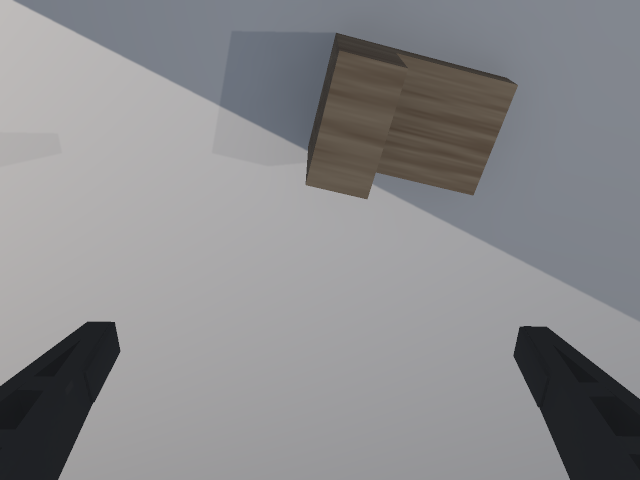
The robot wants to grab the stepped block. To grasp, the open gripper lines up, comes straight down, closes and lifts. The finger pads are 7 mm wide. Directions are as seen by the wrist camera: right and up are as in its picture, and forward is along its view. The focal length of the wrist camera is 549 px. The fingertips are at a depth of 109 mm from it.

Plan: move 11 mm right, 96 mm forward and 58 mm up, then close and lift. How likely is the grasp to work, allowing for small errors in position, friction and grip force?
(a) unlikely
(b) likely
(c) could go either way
a

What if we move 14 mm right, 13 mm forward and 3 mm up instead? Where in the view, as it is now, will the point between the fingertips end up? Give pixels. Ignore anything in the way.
[382, 316]

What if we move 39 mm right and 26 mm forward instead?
[476, 319]

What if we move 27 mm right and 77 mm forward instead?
[397, 298]

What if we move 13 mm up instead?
[316, 271]

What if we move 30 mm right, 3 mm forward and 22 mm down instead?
[465, 442]

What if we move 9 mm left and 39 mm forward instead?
[286, 312]

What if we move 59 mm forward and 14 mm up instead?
[318, 259]

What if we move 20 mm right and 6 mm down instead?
[419, 367]
